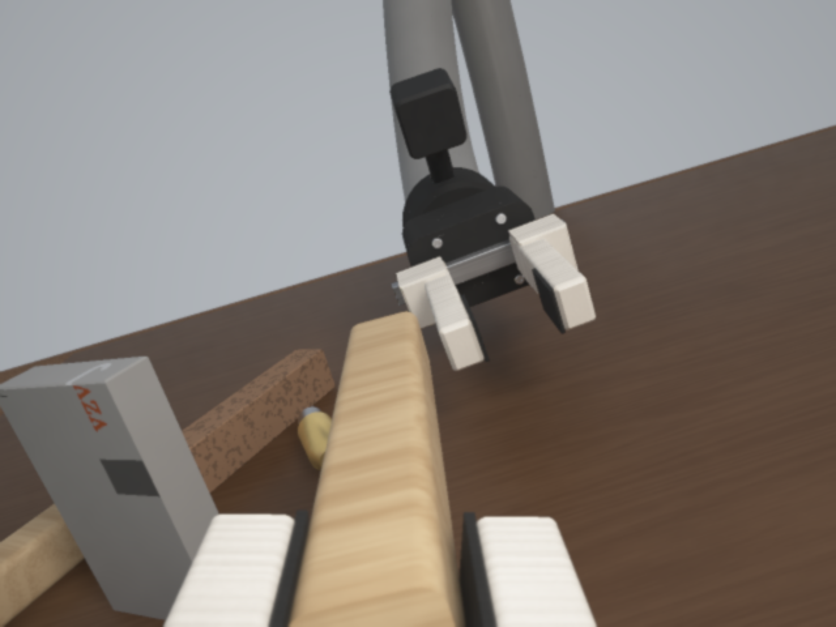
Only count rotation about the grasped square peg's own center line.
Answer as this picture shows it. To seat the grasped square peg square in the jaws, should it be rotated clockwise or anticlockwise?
clockwise

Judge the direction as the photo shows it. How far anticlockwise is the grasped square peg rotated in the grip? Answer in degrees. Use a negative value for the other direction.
17

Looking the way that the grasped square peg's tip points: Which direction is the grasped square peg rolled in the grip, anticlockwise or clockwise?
anticlockwise

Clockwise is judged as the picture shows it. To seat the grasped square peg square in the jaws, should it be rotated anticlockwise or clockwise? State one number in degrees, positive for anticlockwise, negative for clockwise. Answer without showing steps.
-17
